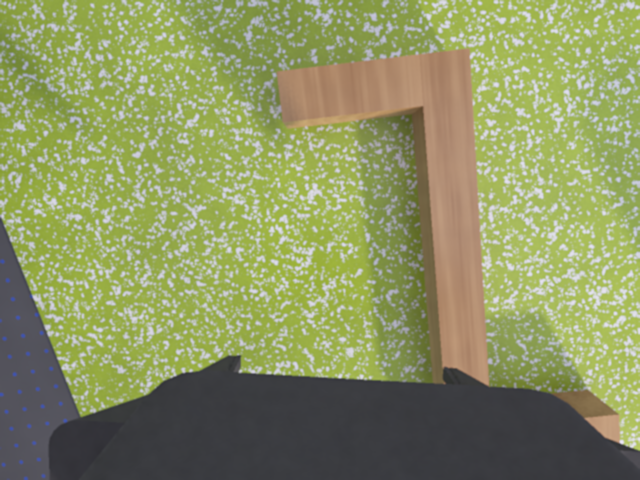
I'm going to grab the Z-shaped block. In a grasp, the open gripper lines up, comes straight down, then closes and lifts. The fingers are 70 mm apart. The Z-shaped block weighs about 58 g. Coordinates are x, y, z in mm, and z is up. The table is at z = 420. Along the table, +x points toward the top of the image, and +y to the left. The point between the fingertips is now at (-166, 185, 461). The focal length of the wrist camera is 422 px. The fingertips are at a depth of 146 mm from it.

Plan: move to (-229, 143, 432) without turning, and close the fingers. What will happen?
The fingers miss it, and close on air.
